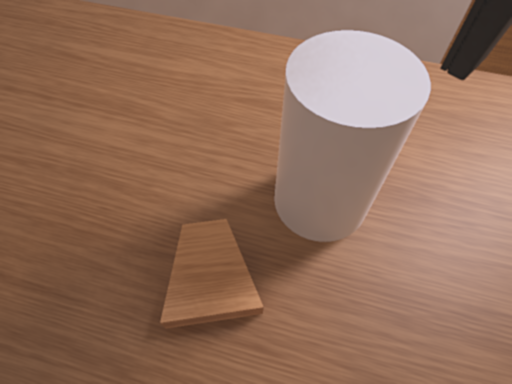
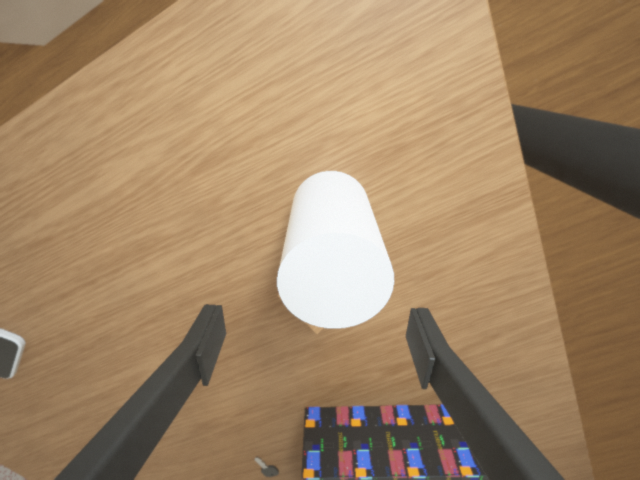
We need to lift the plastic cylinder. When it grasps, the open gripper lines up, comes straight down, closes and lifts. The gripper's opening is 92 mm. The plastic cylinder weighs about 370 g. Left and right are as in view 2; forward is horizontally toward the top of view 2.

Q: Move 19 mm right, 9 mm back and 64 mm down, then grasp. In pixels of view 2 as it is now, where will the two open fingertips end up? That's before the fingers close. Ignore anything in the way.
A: (277, 265) and (411, 267)

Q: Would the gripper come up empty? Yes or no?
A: No
